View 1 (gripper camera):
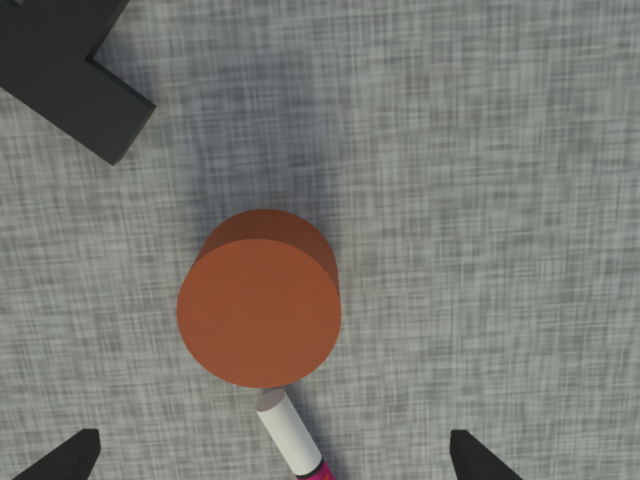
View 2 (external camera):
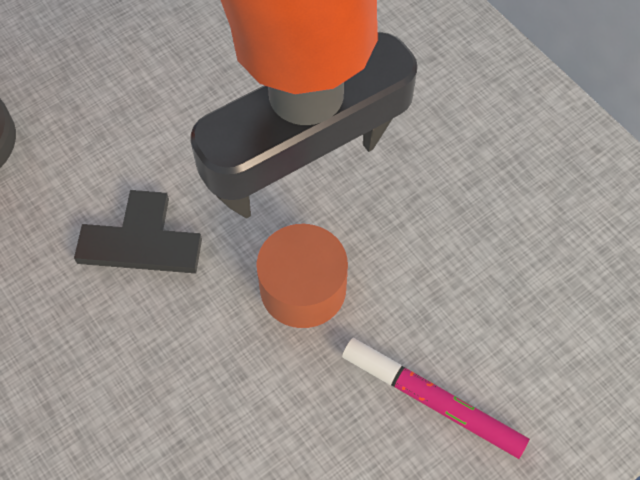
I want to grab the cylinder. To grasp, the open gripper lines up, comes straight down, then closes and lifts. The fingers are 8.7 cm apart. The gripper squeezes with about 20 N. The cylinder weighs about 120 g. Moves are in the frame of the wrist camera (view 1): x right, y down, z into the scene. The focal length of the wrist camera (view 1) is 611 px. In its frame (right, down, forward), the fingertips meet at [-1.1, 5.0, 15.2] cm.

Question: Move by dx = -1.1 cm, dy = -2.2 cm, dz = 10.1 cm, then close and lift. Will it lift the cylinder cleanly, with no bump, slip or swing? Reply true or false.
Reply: true

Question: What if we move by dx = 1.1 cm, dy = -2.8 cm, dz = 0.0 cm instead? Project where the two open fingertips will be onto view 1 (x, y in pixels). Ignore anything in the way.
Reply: [142, 326] and [492, 327]

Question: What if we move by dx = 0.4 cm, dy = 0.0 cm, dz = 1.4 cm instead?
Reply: [134, 422] and [455, 423]

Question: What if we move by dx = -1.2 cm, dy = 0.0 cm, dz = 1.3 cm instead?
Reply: [72, 423] and [396, 423]

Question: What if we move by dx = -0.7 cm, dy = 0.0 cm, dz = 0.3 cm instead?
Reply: [76, 435] and [420, 436]

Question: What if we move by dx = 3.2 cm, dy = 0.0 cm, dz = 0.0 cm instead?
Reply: [228, 439] and [578, 440]

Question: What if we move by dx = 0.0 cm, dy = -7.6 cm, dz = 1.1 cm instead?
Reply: [114, 140] and [441, 142]

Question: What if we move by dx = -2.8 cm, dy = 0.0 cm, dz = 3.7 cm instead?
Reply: [52, 400] and [335, 401]
